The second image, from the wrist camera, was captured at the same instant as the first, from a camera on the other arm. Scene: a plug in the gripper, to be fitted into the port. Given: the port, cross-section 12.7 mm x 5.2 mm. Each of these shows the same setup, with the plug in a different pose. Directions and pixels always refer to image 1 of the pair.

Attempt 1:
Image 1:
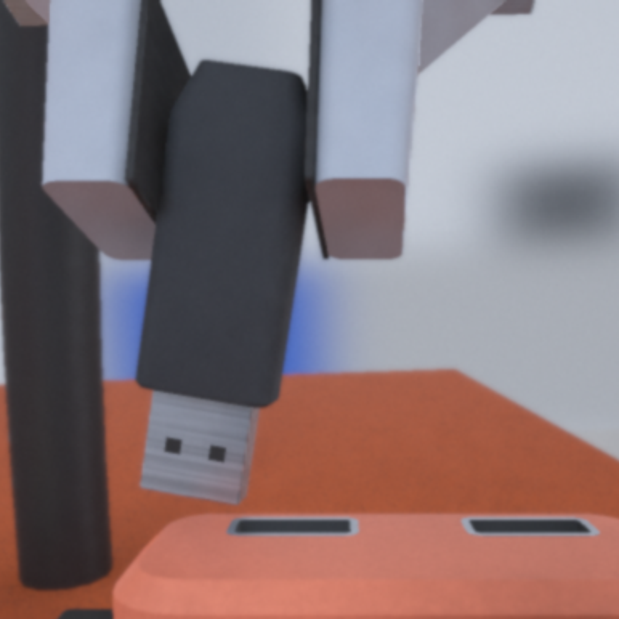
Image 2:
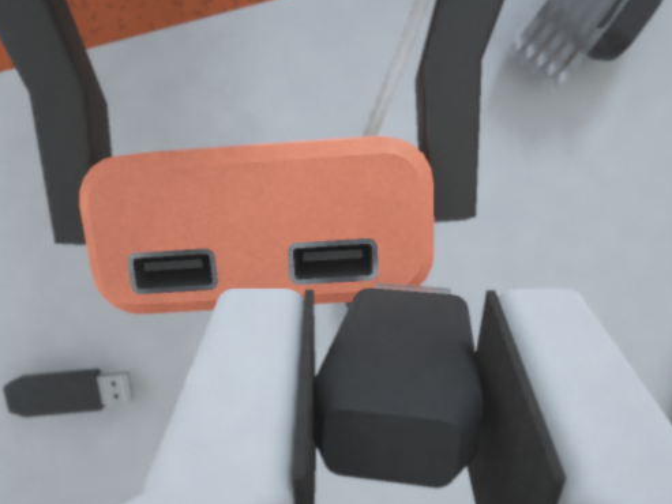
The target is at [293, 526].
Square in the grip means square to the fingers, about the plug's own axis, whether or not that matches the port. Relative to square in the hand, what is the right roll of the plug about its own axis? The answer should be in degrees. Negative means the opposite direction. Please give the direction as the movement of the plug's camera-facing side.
-2.2

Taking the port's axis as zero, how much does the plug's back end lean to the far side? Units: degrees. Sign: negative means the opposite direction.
-1.2

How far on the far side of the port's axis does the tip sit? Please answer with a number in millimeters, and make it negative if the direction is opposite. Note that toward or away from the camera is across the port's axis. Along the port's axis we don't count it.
7.9

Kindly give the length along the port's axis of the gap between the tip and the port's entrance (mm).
2.2 mm

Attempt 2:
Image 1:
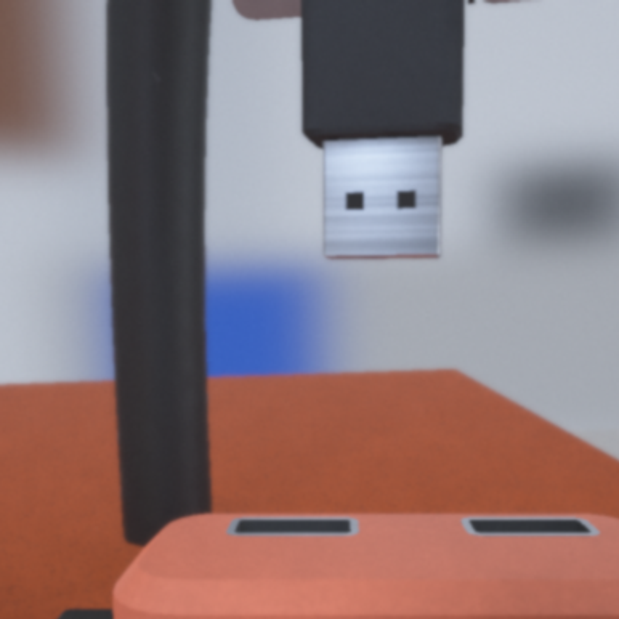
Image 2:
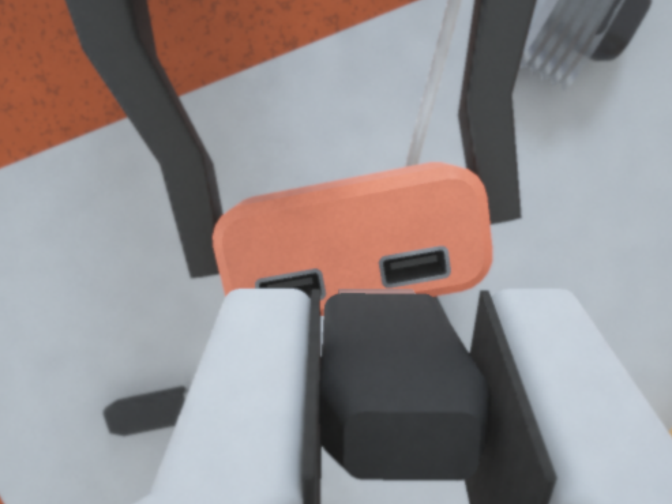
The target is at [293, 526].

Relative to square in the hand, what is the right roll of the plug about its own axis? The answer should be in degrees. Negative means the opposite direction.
0.0

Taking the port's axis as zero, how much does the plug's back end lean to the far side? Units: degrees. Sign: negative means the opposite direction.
0.0

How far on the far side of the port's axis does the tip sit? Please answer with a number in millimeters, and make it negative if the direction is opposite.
-2.3

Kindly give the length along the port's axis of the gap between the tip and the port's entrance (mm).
29.5 mm
